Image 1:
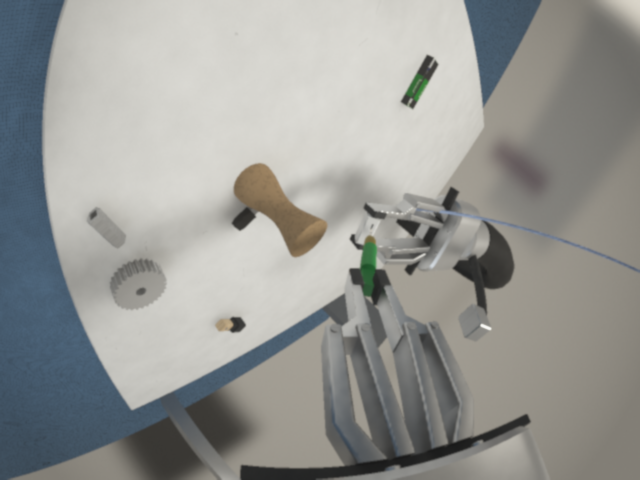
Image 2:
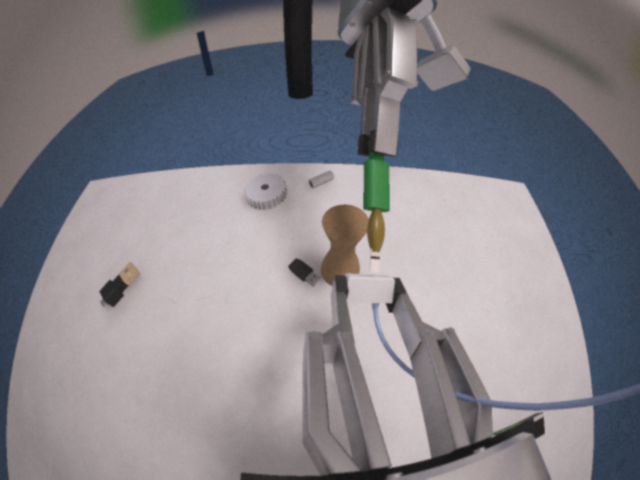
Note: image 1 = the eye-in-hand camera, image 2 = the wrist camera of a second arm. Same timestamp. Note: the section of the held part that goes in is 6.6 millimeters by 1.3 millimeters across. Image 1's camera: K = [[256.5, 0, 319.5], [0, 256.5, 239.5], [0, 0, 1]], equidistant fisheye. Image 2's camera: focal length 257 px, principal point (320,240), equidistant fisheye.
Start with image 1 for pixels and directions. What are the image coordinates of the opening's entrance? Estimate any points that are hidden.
(371,227)
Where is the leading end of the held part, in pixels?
(370,231)
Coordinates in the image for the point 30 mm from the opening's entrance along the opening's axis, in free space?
(375,243)
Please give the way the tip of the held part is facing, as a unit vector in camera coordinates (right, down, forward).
[0.21, -0.44, 0.87]
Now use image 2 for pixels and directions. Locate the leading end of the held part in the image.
(374,272)
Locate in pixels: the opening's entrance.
(378,276)
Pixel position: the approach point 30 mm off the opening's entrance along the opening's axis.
(382,229)
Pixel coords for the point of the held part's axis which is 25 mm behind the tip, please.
(375,233)
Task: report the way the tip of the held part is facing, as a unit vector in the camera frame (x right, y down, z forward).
[-0.06, 0.99, -0.12]
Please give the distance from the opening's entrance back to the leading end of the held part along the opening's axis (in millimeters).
2.3
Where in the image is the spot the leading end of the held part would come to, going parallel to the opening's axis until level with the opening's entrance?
(374,276)
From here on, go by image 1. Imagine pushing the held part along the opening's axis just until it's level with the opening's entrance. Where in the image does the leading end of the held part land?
(370,230)
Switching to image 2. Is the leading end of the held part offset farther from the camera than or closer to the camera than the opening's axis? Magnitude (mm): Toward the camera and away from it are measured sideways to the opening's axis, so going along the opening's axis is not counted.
1.4 mm closer
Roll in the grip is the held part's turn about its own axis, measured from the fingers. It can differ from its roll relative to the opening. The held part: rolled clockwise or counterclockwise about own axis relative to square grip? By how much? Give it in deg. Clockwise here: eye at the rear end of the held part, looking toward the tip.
Unclear from this view: somewhere between 17.0° clockwise and 20.0° counterclockwise. A closer look or another angle would help.
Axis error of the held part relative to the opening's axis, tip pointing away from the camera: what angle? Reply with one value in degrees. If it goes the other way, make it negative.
-8.1
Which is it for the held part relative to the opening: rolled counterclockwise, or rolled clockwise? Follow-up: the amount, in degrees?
Unclear from this view: probably between 14.0° clockwise and 22.0° counterclockwise. I'd look again from closer, or from another side.
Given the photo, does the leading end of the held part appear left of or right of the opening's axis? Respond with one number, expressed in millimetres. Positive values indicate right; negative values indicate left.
-2.9
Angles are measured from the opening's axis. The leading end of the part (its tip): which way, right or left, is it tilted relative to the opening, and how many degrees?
Right, 2.9°
